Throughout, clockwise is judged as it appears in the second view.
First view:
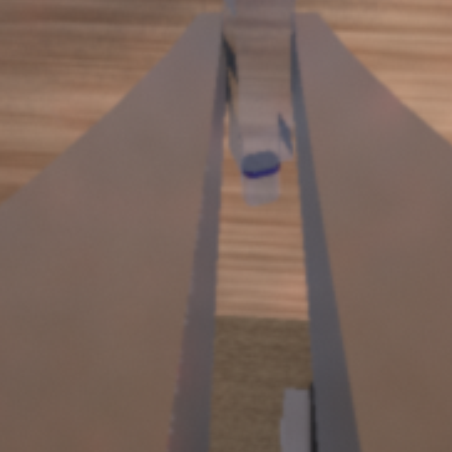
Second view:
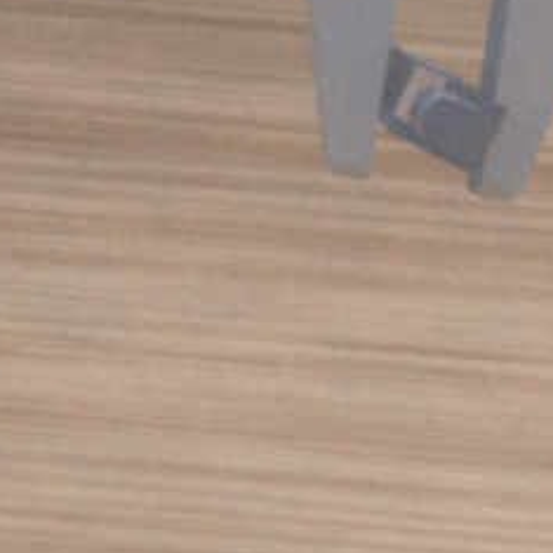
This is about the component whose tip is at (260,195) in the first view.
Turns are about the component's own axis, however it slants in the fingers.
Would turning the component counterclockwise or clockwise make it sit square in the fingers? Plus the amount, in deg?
counterclockwise, 18 deg
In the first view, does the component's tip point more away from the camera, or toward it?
away
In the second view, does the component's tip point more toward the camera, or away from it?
toward
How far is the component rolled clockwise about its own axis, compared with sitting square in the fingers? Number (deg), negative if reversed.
18
